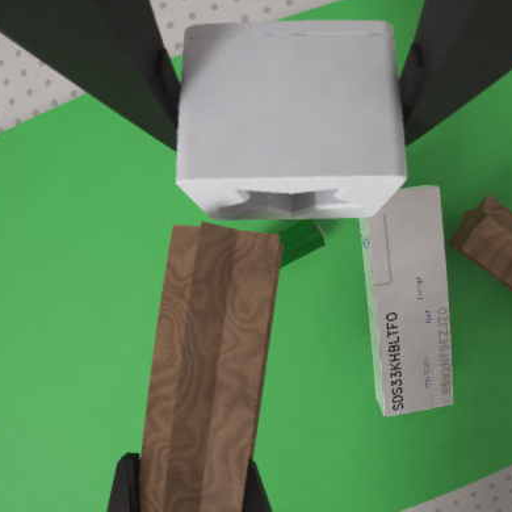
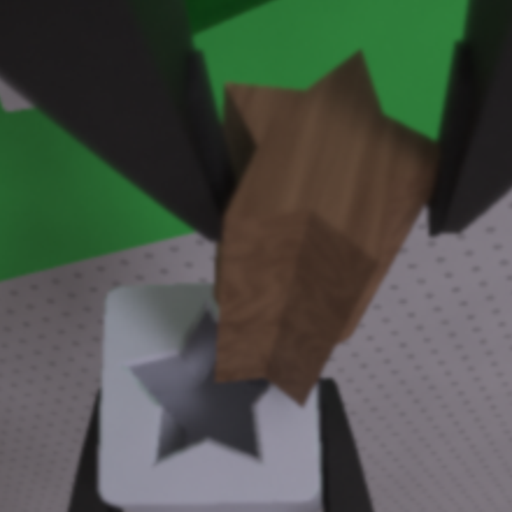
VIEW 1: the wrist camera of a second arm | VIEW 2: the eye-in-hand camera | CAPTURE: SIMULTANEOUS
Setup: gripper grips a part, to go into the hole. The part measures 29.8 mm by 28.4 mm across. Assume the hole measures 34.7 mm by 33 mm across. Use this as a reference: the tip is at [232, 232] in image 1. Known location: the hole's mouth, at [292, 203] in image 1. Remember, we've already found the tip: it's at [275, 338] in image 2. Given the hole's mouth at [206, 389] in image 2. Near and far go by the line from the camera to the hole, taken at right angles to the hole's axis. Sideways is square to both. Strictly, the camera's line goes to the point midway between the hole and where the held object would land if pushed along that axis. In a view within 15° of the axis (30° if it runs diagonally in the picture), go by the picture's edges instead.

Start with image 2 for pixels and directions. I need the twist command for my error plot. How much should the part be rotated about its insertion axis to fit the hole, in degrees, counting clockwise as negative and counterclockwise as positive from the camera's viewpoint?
17°
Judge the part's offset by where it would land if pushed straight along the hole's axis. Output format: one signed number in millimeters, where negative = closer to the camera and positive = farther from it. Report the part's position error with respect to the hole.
2.3
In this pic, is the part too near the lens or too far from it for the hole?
Too far
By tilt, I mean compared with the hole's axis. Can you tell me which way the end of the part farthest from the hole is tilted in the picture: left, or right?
Right
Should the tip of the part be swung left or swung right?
It should be swung right.
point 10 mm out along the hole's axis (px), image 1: [292, 245]
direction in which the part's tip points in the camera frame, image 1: [0.14, -0.97, 0.20]
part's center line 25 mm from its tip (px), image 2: [286, 299]
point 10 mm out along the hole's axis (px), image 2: [198, 378]
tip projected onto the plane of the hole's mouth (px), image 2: [277, 345]
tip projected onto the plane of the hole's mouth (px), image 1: [232, 211]
